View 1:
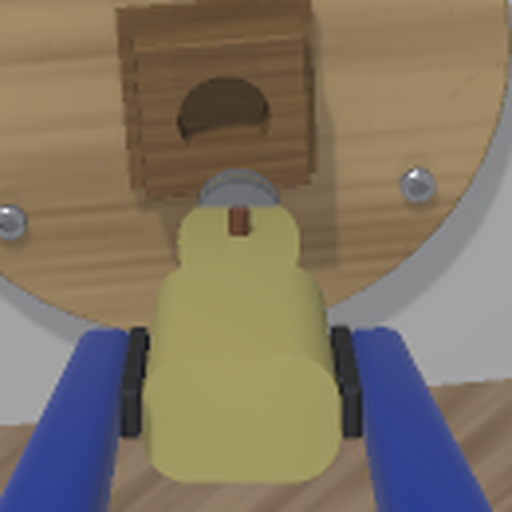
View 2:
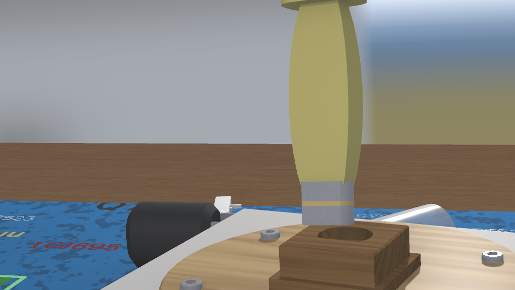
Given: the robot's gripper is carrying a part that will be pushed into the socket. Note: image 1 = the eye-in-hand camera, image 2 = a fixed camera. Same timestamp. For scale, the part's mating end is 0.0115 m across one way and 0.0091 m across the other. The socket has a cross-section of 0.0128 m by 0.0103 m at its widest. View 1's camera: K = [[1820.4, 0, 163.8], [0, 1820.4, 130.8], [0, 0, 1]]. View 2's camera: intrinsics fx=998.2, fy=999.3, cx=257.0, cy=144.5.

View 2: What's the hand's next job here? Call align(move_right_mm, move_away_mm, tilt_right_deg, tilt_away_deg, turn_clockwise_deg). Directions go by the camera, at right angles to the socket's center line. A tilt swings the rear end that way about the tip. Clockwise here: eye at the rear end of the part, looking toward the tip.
align(3.7, 10.4, -1, -15, -3)
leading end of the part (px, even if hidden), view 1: [238, 209]
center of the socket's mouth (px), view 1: [224, 119]
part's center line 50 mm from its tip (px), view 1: [239, 322]
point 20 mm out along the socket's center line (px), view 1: [239, 186]
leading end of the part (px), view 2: [328, 224]
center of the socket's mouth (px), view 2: [345, 234]
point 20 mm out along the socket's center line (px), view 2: [341, 150]
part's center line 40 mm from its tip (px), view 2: [324, 43]
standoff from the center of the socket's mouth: 5.7 mm
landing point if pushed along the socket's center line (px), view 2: [329, 249]
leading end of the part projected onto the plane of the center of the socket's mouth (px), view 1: [234, 189]
